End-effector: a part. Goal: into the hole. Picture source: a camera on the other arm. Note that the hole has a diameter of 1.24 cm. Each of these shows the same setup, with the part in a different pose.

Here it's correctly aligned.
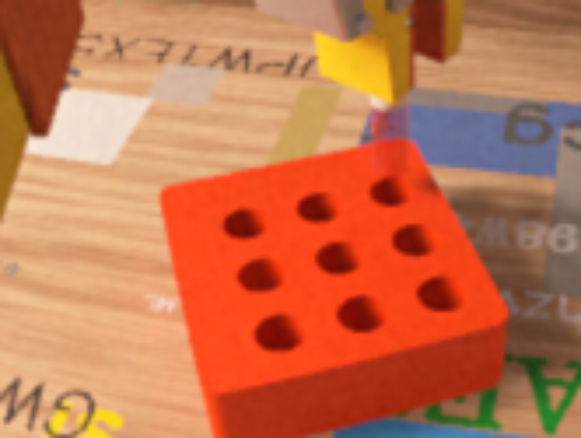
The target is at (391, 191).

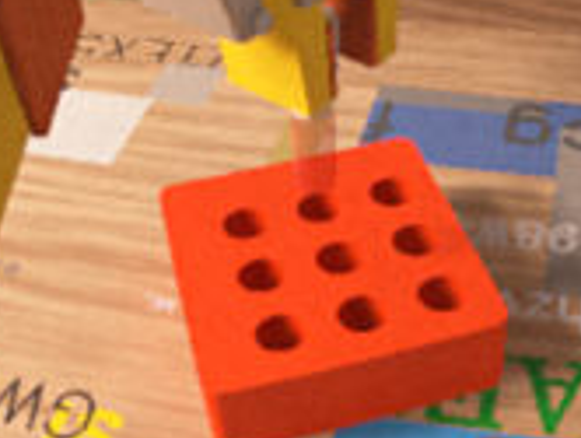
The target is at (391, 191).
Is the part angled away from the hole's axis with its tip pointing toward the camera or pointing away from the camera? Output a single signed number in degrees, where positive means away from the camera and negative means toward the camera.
5
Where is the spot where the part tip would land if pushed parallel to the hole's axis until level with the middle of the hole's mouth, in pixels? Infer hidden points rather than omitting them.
(323, 271)

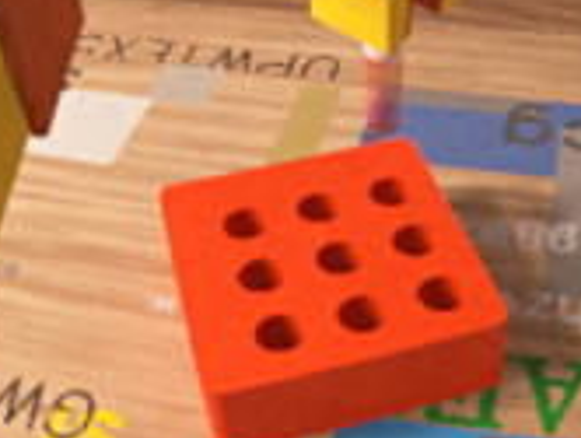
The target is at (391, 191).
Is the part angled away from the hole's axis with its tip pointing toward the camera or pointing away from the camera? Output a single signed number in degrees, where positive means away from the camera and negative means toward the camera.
0
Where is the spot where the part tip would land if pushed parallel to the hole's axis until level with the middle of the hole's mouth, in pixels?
(387, 193)

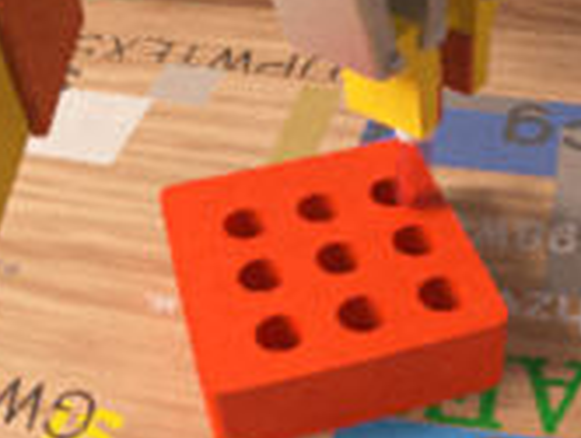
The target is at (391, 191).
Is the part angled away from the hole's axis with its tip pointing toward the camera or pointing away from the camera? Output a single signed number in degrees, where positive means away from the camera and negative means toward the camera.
0
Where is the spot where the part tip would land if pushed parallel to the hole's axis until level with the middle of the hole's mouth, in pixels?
(414, 203)

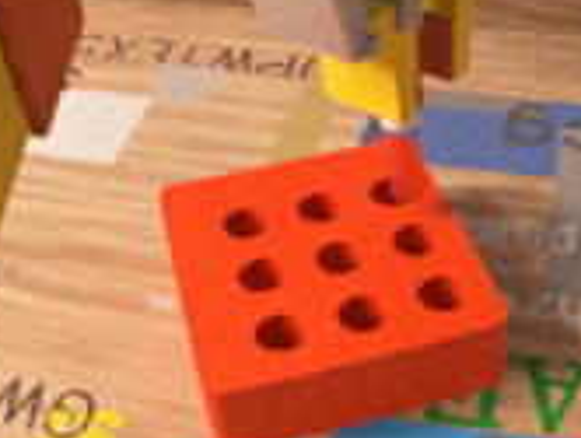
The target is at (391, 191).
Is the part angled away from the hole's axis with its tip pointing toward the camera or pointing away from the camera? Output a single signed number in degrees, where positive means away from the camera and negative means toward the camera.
-4
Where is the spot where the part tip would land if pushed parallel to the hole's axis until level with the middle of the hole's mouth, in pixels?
(410, 213)

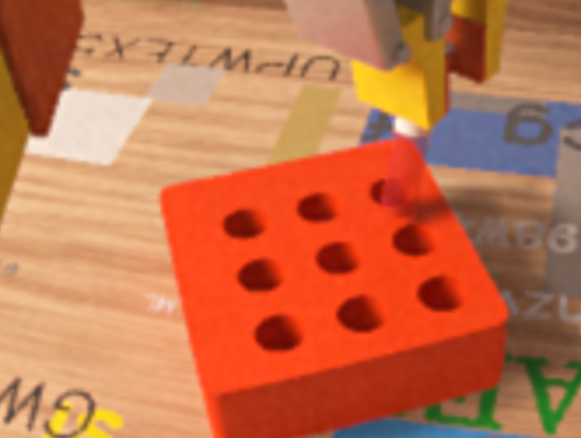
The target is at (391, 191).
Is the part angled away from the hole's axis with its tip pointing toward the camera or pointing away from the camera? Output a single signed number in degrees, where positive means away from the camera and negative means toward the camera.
-16
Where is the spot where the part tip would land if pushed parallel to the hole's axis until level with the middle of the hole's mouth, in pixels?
(398, 216)

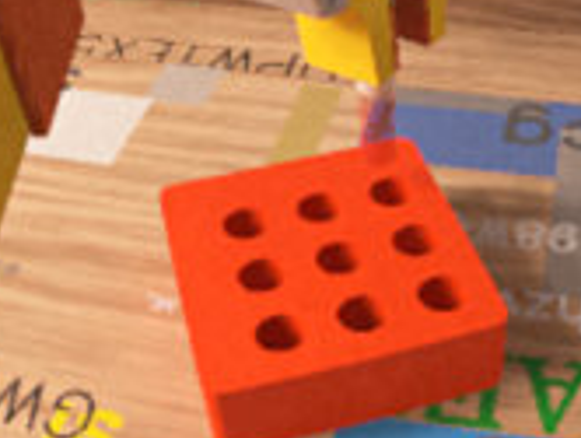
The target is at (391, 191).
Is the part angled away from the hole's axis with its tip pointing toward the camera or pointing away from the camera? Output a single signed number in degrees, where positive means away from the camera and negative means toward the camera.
1
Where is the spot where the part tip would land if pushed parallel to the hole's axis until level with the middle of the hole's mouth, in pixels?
(380, 188)
